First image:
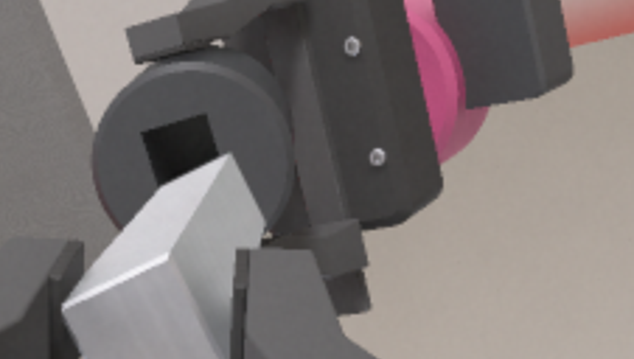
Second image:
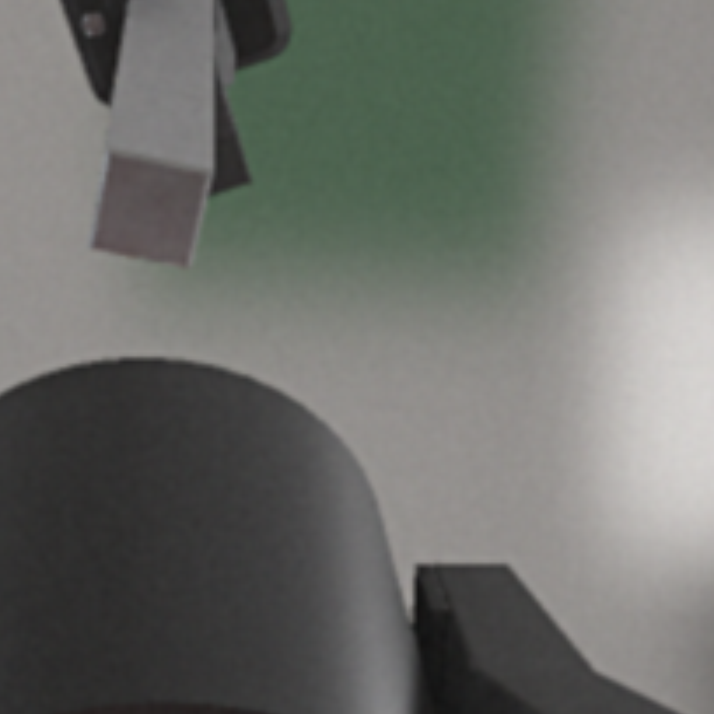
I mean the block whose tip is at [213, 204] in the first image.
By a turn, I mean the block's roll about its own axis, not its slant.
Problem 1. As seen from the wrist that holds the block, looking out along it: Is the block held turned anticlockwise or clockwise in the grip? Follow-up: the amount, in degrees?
anticlockwise, 29°
